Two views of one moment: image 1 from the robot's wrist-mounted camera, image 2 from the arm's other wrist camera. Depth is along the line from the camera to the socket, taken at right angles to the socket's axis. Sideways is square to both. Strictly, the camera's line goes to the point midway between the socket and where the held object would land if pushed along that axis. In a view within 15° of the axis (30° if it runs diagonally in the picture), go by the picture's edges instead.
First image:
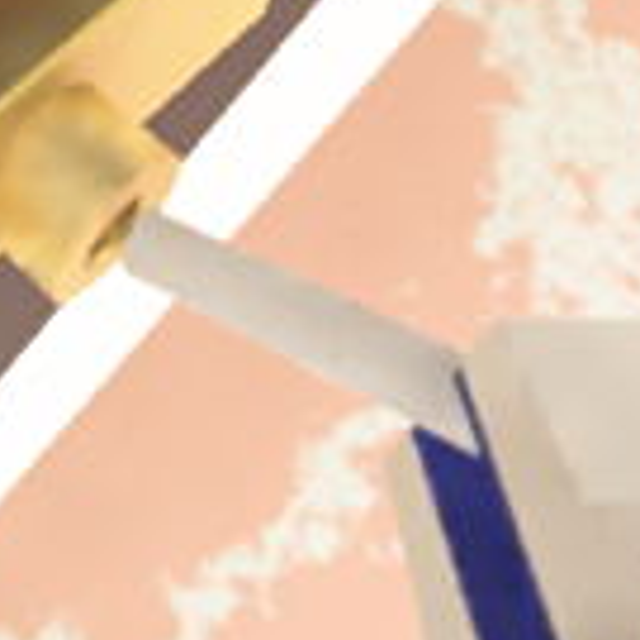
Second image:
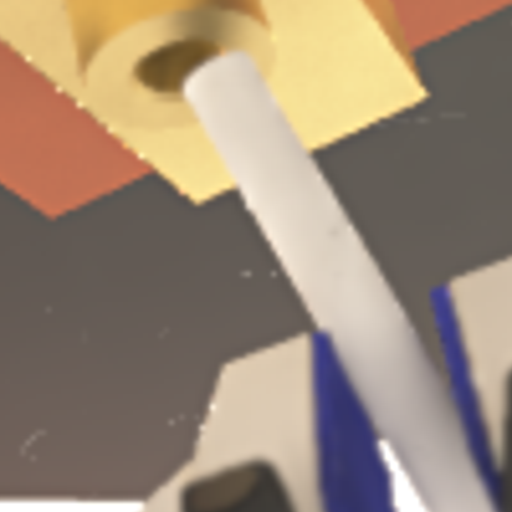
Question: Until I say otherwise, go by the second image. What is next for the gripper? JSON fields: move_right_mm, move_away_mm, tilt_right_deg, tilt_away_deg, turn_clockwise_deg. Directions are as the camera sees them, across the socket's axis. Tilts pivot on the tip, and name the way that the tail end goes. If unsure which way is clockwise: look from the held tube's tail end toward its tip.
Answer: {"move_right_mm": -3.0, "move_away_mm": 1.7, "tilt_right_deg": -13, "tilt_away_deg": -11, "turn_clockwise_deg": 0}
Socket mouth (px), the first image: [118, 231]
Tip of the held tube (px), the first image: [138, 239]
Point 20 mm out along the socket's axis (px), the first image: [306, 403]
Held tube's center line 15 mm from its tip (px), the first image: [309, 323]
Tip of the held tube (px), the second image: [217, 74]
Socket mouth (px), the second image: [181, 72]
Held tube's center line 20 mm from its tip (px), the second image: [332, 271]
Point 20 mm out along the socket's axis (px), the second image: [234, 269]
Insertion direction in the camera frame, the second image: [-0.24, -0.82, 0.52]
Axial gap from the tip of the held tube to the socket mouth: 2.5 mm
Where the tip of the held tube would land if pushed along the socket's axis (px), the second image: [211, 51]
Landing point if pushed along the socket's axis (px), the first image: [115, 219]
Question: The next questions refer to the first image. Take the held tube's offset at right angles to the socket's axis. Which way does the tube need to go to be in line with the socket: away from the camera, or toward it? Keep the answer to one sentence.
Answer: It needs to go away from the camera.
